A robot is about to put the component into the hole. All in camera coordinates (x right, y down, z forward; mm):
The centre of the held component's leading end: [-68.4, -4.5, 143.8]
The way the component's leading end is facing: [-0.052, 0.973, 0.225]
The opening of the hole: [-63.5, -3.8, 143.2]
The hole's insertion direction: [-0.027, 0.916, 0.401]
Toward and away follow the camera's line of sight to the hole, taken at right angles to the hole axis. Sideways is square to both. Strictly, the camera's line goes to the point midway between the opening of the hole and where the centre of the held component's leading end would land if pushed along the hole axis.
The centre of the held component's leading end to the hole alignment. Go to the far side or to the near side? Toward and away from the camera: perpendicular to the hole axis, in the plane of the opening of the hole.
Near side

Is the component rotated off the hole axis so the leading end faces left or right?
Left

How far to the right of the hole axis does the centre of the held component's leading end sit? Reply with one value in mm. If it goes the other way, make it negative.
-4

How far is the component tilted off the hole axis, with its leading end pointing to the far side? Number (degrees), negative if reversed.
-8.9
